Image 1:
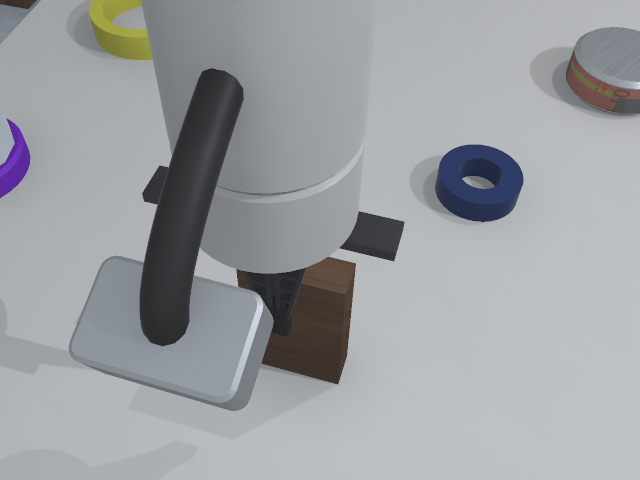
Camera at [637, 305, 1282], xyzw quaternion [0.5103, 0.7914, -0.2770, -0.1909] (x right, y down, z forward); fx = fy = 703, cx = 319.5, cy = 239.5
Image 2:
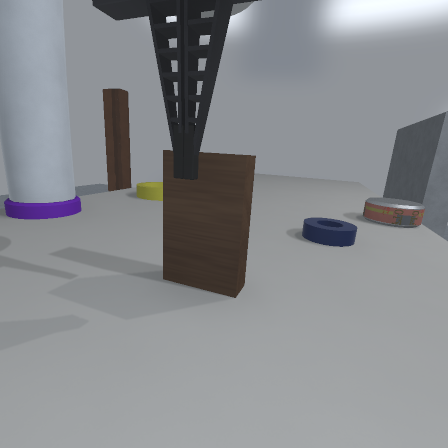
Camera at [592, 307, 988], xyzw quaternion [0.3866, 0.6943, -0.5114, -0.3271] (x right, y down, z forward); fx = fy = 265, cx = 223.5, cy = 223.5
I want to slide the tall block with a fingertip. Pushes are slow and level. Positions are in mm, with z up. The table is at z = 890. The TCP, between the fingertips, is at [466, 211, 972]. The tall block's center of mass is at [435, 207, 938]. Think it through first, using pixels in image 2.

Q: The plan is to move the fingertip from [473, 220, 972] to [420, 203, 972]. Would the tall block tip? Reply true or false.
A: Center of mass: [206, 221]
Path: [190, 181] to [213, 174]
The push is 82 mm up, and the edge of the base is 11 mm past the center of mass.
Tipping takes table friction over about 0.1, and most tables have more.
Answer: true
